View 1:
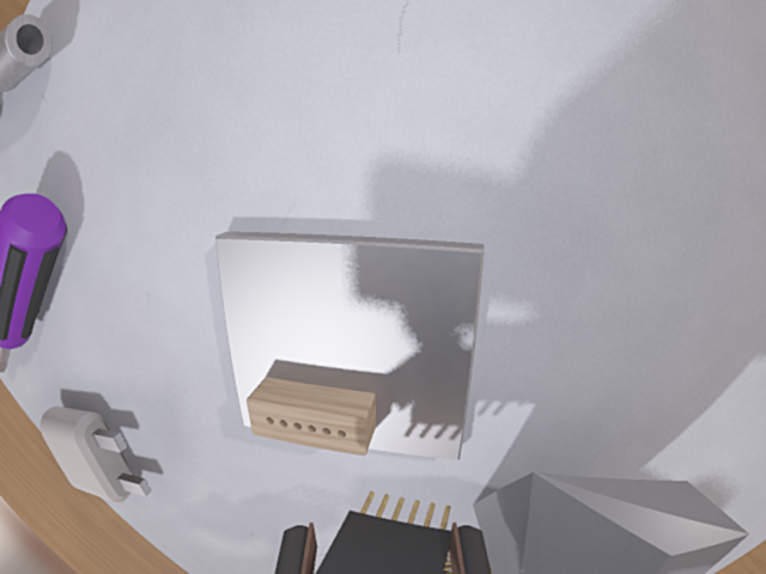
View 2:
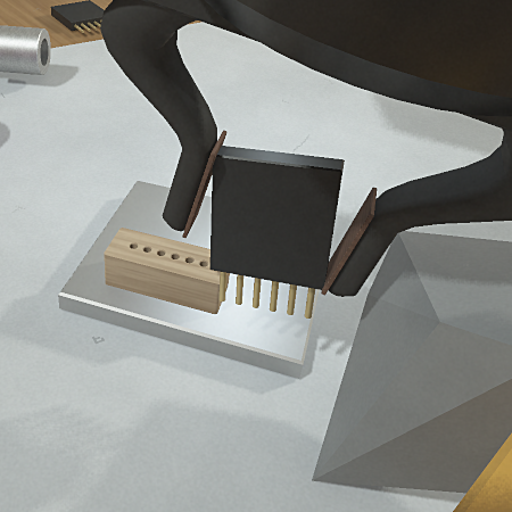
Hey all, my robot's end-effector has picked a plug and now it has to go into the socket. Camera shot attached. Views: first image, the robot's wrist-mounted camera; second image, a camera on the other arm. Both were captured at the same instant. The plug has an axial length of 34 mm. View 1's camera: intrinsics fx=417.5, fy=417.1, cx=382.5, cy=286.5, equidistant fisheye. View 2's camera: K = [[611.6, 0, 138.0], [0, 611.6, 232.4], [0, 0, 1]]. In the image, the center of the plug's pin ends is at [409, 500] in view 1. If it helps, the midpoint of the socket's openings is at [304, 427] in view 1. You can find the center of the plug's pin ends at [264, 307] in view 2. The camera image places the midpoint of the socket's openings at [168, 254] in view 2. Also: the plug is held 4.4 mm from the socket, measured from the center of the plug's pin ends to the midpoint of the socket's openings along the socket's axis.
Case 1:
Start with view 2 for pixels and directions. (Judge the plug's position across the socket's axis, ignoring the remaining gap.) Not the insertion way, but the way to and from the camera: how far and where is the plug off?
18.1 mm too close to the camera
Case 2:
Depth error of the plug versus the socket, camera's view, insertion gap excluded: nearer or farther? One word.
nearer
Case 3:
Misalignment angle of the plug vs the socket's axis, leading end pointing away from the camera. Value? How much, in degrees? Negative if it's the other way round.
-5
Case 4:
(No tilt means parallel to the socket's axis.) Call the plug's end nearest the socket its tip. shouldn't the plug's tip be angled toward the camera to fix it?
no
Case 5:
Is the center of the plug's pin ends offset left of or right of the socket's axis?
Right
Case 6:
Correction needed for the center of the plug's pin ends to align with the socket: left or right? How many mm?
22.1 mm left
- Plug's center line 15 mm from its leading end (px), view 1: [391, 548]
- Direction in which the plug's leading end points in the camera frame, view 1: [0.28, -0.25, 0.93]
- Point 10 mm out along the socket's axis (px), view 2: [169, 220]
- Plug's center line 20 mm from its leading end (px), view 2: [271, 225]
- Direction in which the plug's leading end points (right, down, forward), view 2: [0.04, 0.84, 0.55]
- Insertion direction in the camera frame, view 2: [-0.01, 0.78, 0.62]
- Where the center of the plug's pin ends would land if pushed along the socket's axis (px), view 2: [261, 322]
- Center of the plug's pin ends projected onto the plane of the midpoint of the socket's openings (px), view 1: [412, 487]
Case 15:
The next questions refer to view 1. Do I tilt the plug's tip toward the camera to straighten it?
Yes.
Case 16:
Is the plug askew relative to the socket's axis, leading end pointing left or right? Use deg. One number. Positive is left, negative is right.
-6
